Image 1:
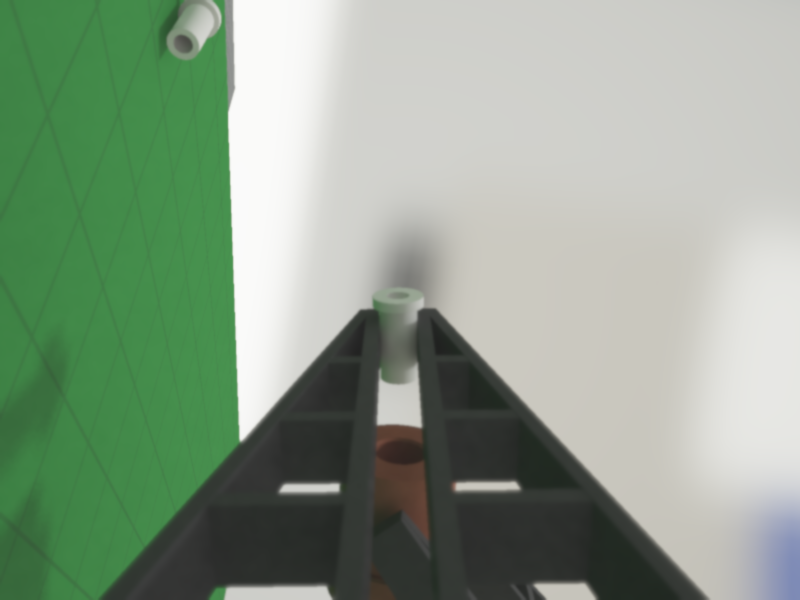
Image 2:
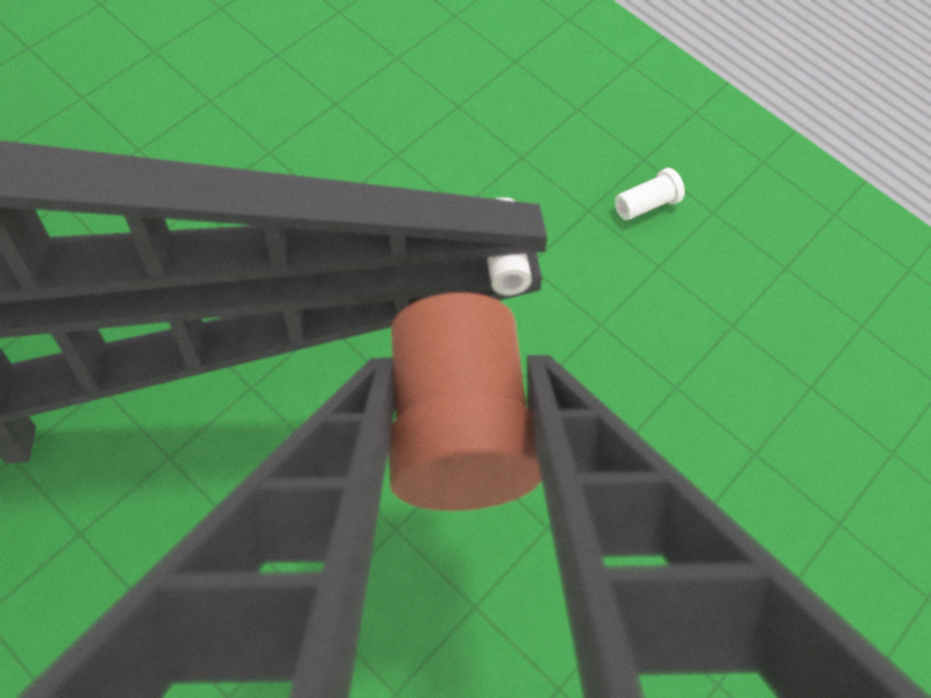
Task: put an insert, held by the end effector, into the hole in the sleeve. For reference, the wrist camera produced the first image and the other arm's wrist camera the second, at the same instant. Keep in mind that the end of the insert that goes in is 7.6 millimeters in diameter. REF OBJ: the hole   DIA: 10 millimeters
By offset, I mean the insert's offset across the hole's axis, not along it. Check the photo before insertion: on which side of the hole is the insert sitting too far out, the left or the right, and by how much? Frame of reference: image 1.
The left, 1.6 mm
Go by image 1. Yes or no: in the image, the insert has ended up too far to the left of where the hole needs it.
Yes
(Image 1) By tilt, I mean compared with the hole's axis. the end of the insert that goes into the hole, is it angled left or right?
right
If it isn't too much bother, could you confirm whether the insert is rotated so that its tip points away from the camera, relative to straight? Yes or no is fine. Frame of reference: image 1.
Yes
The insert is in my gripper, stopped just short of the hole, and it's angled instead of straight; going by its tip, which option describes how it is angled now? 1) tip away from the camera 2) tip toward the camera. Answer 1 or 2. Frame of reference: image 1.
1
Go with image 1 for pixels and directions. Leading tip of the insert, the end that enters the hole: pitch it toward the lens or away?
Toward the lens
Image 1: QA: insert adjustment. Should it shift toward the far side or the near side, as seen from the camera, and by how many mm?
Near side, 12.1 mm
